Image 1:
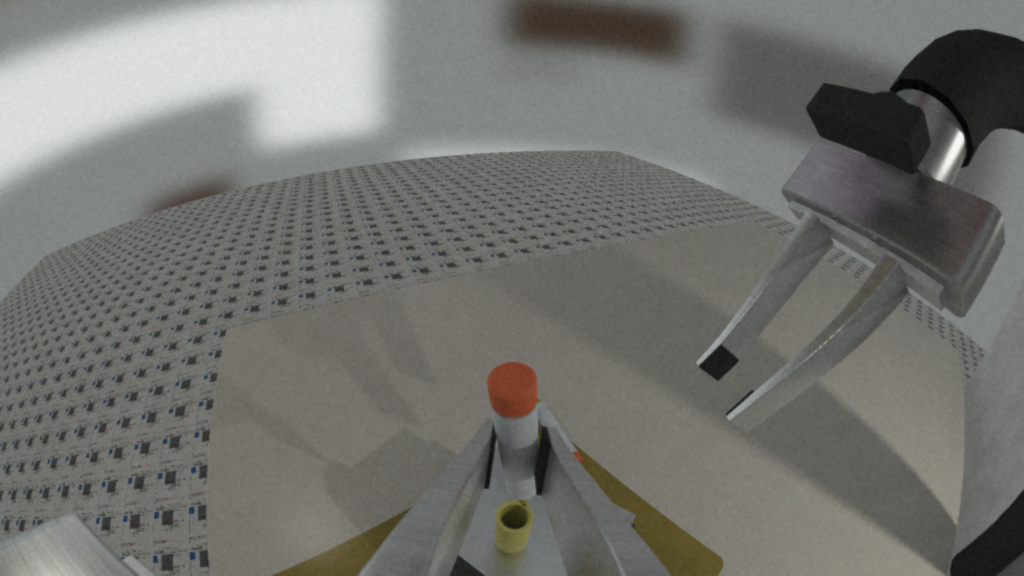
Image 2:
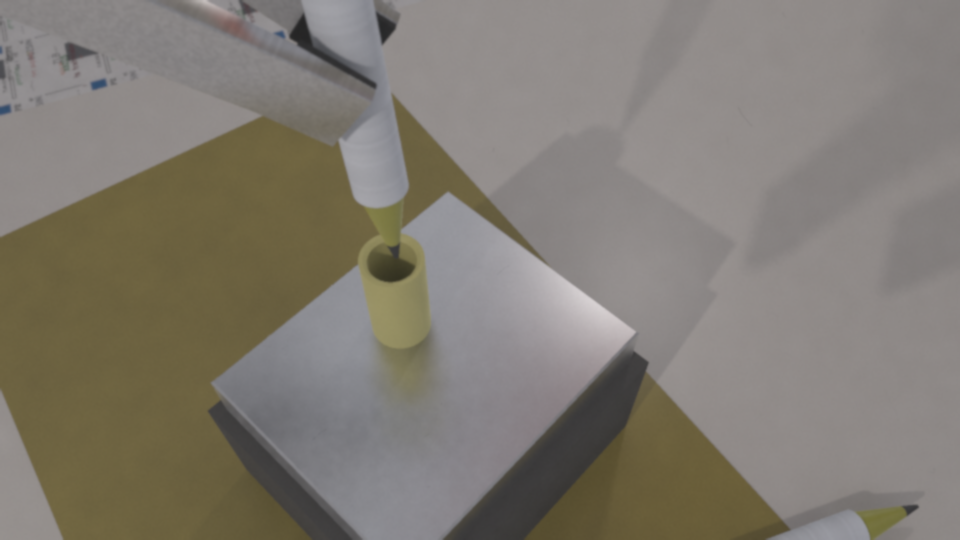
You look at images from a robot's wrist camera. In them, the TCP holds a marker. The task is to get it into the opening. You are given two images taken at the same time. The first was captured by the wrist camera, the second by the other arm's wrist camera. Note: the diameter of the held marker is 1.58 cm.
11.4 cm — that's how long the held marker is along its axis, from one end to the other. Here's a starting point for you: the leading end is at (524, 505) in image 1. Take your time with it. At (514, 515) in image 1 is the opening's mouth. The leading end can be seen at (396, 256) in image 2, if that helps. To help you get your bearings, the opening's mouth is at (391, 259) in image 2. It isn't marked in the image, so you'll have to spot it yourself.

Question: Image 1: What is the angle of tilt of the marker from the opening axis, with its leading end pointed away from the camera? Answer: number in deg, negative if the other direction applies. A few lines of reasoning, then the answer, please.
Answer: Leading end at (524, 505)
50 mm back along its center line: (520, 467)
If it were straight, that would be at (532, 459)
The difference has a component of 9.4 px nearer to the camera
At about 1.84 px/mm, that's 9.4 / 1.84 = 5.1 mm
Its top leans asin(5.1 / 50) = 6° that way, so its leading end points further from the camera
Answer: 6
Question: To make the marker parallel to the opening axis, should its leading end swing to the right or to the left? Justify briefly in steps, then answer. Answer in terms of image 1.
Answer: Leading end at (524, 505)
50 mm back along its center line: (520, 467)
If it were straight, that would be at (532, 459)
The difference has a component of 10.9 px to the left
At about 2.24 px/mm, that's 10.9 / 2.24 = 4.9 mm
Its top leans asin(4.9 / 50) = 6° that way, so its leading end points to the right
Answer: Left
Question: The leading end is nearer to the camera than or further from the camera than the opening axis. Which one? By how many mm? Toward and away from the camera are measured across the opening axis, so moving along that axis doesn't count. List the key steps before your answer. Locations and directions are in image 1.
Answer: Image 1: leading end at (524, 505), opening at (514, 515)
Image 2: leading end at (396, 256), opening at (391, 259)
Let g be the gap along the axis, d the offset away from image 1's camera, and s the offset to the right in image 1
s ≈ 4.4 mm
In image 1 it looks 6.9 mm out along the axis: 0.4 g + 0.92 d - 0.02 s = 6.9
In image 2 it looks 0.5 mm out along the axis: 0.58 g - 0.35 d - 0.74 s = 0.5
Solving: g = 8.8 mm, d = 3.8 mm
Answer: Further, 3.8 mm
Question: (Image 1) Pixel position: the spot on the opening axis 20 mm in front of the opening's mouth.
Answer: (516, 501)
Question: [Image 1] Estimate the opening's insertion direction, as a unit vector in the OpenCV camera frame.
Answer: [-0.06, 0.84, 0.53]
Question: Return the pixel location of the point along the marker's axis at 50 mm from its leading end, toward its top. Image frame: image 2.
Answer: (367, 128)
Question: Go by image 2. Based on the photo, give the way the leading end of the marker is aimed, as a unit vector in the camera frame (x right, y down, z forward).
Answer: [0.08, 0.65, 0.76]
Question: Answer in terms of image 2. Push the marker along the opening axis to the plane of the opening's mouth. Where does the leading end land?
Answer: (398, 272)
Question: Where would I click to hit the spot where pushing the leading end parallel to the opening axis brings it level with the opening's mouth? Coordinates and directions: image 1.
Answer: (523, 511)
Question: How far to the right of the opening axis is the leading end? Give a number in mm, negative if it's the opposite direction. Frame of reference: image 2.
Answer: 1.6
